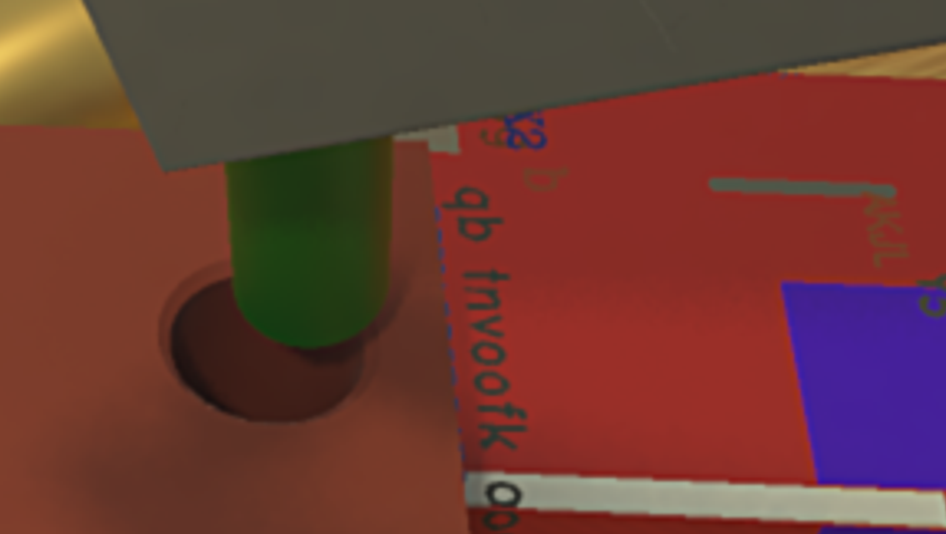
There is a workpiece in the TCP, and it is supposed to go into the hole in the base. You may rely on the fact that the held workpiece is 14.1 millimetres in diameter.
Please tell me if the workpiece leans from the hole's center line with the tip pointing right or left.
right
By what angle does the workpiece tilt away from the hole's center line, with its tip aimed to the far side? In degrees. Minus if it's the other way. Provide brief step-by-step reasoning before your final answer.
If it were straight, the workpiece would be seen about 43° from end-on
It's seen about 30° from end-on
Its top leans 43 - 30 = 13° to the near side, so its tip points to the far side
Answer: 13
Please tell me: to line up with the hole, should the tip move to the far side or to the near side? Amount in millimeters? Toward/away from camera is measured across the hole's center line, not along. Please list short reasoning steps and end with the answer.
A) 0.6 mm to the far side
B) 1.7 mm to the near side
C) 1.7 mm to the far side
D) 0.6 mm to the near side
Tip at (311, 279), hole at (268, 338)
Gap along the axis ≈ 7.2 mm
Pushed straight in, it lands at (298, 331)
Its miss has a component of 13.6 px to the far side
Scale that way ≈ 8.11 px/mm
Offset = 13.6 / 8.11 = 1.7 mm
Answer: B
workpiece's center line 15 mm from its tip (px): (309, 192)
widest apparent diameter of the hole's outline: 198 px
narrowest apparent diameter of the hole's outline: 147 px
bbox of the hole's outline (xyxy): [171, 265, 367, 414]
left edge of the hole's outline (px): (172, 318)
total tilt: 16 deg
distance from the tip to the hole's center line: 3.0 mm
